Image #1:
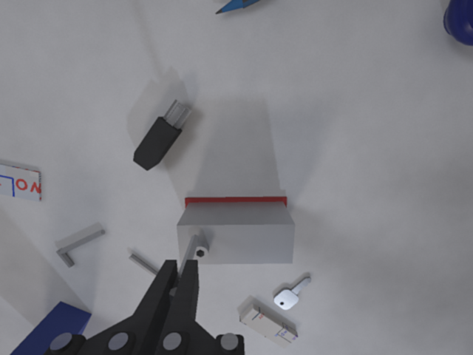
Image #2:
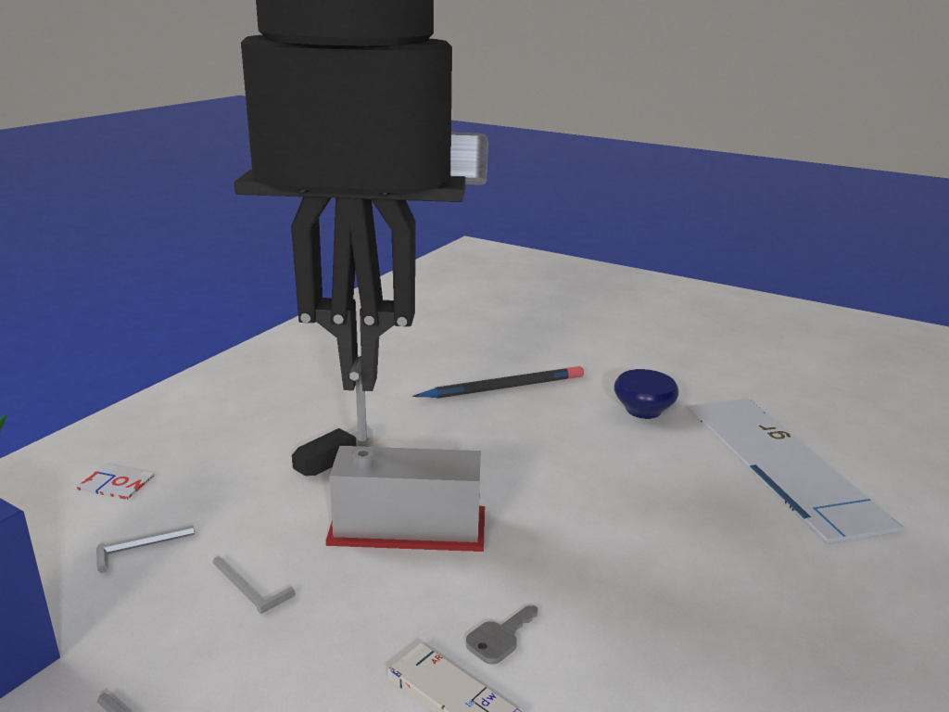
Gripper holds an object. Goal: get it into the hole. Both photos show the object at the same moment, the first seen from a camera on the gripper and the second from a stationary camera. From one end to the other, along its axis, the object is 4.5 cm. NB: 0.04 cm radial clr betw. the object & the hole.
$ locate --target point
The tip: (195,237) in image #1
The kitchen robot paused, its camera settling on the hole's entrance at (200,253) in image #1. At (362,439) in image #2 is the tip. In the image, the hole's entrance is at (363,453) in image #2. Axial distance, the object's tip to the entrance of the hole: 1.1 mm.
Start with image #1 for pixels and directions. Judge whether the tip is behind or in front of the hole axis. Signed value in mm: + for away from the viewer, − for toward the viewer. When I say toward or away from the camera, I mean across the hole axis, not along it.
-10.3

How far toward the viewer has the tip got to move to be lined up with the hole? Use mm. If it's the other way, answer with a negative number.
-10.3

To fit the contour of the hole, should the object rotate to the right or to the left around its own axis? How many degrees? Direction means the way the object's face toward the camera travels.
Can't tell exactly from this view: probably between 19° left and 16° right. I'd look again from closer, or from another side.
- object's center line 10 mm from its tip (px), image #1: (192,247)
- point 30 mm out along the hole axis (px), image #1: (190,292)
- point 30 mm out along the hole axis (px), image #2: (361,399)
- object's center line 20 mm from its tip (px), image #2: (361,404)
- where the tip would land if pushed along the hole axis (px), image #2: (362,441)
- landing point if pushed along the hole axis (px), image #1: (195,236)
